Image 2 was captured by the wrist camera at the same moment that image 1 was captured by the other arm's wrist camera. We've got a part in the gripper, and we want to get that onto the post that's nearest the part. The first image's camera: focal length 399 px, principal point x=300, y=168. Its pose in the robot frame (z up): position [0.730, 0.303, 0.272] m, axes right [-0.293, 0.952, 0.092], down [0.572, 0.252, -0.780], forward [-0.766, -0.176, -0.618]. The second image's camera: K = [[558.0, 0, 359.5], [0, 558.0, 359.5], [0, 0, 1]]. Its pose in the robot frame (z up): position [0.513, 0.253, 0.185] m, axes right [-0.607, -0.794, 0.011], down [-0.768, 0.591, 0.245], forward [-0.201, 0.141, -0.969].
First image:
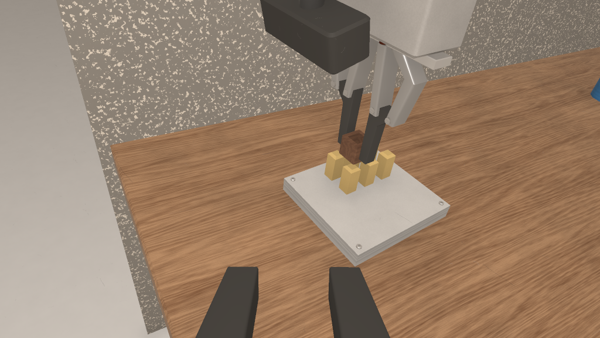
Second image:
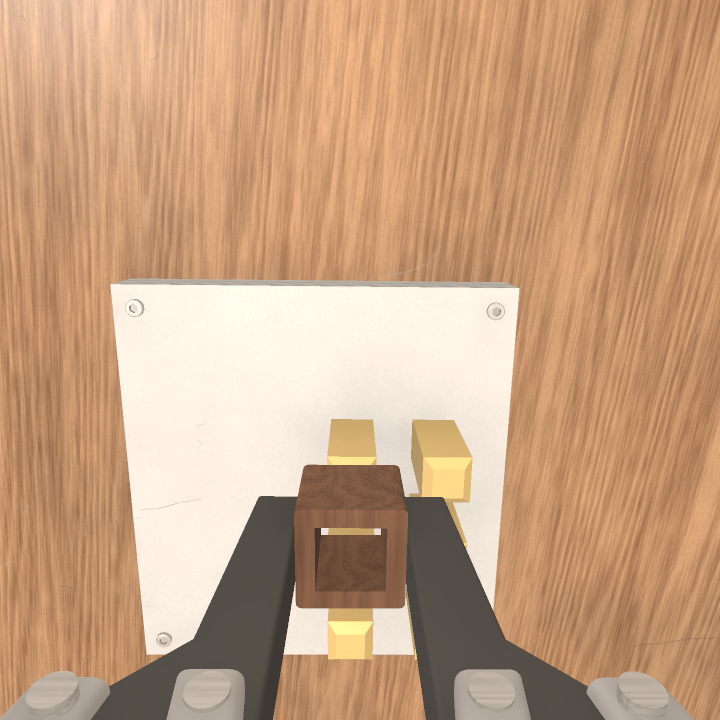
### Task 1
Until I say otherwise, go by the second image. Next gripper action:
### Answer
It's lined up and straight, so guide it straight on.
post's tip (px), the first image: x=352, y=166
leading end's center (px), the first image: x=354, y=155
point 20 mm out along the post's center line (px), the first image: x=356, y=146
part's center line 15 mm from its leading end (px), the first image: x=357, y=140
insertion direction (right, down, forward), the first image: [-0.09, 0.78, 0.62]
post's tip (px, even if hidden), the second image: x=351, y=483
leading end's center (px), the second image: x=351, y=507
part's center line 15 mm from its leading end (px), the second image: x=350, y=554
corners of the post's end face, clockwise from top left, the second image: x=335, y=469, x=367, y=469, x=367, y=498, x=335, y=497
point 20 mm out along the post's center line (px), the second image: x=351, y=536
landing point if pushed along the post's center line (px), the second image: x=351, y=481
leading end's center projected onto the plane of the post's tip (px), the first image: x=352, y=166
